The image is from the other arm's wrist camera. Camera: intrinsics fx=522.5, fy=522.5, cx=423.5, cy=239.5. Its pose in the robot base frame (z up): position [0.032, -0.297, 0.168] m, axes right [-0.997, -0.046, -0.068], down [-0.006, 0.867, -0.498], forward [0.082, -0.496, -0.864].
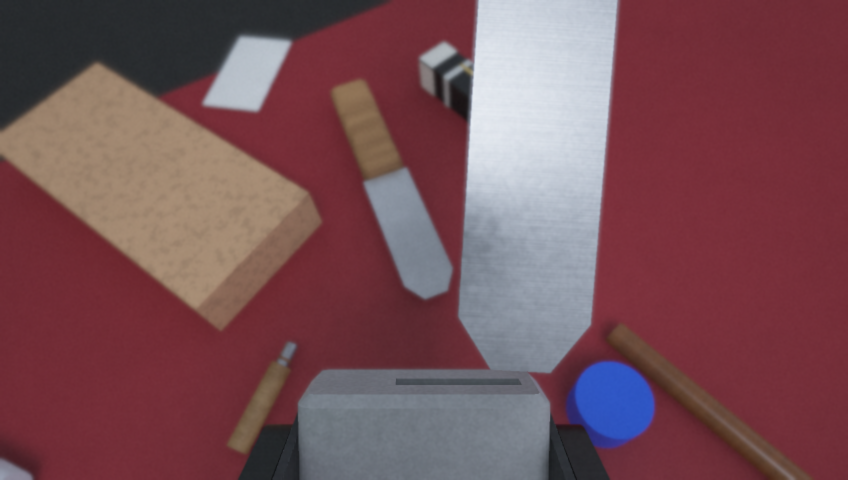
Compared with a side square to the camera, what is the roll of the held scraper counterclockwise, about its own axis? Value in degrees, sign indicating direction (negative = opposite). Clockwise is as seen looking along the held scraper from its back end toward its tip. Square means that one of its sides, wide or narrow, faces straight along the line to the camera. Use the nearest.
12

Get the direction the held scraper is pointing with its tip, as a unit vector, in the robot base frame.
[0.06, 0.83, -0.55]

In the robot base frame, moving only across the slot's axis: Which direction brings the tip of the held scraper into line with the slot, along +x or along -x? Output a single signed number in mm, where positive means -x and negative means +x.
-9.8

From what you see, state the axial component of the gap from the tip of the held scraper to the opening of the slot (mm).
5.9 mm

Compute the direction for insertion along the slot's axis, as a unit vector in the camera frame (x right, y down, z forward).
[0.00, 1.00, 0.07]

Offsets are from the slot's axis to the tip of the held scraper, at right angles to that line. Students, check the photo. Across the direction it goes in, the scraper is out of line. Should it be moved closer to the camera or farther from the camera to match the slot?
Farther

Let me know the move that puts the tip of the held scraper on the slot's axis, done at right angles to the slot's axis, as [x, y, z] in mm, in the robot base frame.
[9.8, -6.3, -9.3]

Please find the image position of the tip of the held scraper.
(520, 370)

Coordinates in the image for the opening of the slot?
(457, 381)

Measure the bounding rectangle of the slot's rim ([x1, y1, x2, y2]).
[395, 378, 521, 384]

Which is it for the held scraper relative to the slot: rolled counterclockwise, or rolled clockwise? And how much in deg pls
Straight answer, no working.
0°

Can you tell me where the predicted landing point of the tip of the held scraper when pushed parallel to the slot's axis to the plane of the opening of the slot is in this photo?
(519, 407)

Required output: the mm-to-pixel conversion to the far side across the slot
1.9
